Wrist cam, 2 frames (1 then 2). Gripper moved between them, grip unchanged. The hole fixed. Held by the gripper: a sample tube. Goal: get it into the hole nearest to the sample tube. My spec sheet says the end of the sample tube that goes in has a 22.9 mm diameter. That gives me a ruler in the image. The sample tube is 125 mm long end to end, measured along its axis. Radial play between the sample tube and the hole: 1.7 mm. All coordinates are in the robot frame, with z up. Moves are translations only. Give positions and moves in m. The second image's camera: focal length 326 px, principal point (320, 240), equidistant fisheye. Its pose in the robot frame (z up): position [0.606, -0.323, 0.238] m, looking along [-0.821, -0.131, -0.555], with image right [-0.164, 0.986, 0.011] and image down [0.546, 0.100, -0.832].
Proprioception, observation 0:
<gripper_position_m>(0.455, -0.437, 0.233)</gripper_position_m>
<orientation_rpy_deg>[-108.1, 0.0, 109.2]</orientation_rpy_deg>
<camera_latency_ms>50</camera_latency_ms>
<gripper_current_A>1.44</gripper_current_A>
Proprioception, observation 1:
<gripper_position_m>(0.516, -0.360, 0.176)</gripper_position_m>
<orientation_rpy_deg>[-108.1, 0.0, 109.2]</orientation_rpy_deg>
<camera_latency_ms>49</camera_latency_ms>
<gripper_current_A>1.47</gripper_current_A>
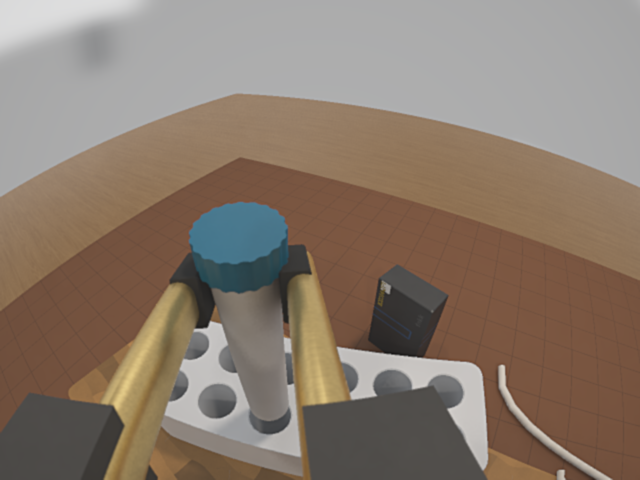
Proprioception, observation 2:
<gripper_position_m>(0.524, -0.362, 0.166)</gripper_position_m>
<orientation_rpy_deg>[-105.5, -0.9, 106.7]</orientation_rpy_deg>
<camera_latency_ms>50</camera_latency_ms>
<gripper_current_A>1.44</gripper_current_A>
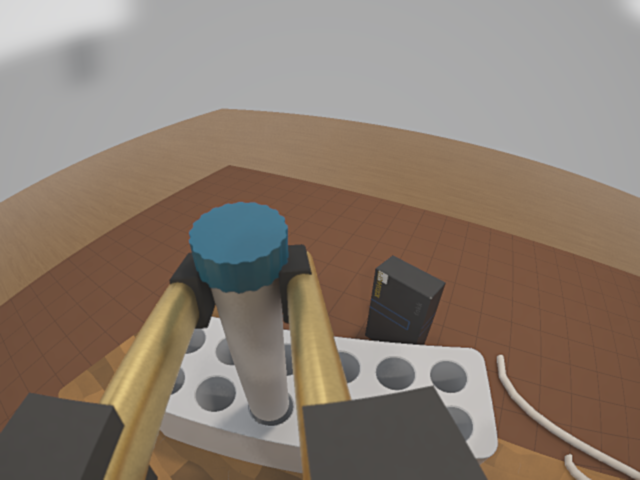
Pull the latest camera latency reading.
50 ms
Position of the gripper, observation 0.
(0.455, -0.437, 0.233)
